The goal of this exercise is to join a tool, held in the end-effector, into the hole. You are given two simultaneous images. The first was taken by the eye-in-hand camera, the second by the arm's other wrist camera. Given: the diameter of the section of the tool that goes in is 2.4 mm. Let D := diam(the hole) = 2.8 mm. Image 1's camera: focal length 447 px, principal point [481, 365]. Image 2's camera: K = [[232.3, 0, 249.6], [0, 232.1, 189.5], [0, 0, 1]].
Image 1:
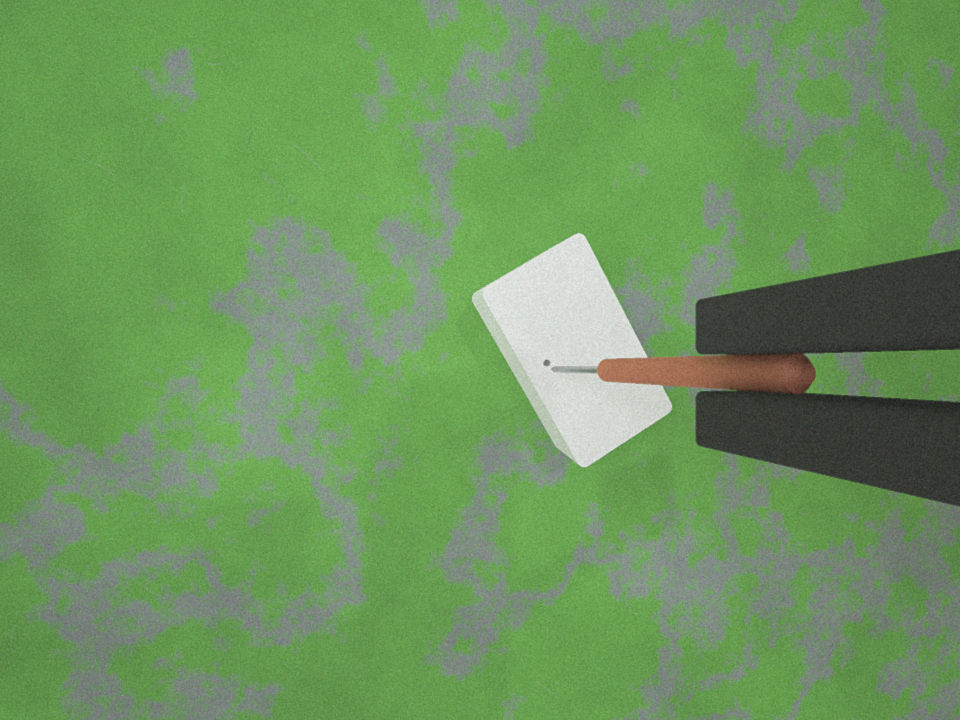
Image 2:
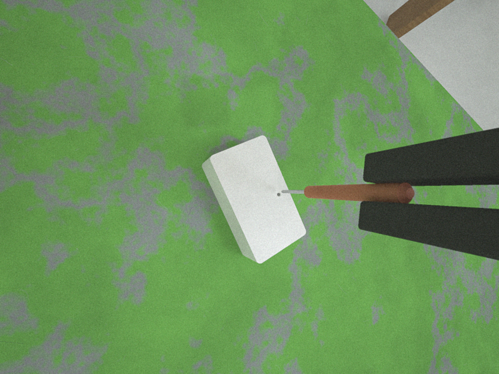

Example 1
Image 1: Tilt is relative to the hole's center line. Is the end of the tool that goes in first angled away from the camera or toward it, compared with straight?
toward
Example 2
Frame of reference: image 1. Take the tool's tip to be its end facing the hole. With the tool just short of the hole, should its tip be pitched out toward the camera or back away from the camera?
Back away from the camera
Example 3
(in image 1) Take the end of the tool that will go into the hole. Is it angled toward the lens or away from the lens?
Toward the lens
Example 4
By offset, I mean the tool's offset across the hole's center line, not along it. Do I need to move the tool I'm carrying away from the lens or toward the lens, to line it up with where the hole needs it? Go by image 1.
I need to move it toward the lens.
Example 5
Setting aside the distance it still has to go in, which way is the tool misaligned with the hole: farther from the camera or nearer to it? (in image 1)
Farther
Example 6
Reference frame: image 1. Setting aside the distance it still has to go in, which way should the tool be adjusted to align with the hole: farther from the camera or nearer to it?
Nearer
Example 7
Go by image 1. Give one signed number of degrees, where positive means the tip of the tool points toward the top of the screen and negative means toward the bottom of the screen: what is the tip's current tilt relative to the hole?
-6
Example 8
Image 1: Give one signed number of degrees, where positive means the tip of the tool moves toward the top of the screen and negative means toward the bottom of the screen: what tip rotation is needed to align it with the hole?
6
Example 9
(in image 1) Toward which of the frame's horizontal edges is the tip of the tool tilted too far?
Toward the bottom edge
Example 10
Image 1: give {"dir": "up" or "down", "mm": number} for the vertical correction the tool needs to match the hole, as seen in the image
{"dir": "up", "mm": 1.9}
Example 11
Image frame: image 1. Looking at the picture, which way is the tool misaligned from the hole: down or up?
Down
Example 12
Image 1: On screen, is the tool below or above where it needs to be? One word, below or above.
below
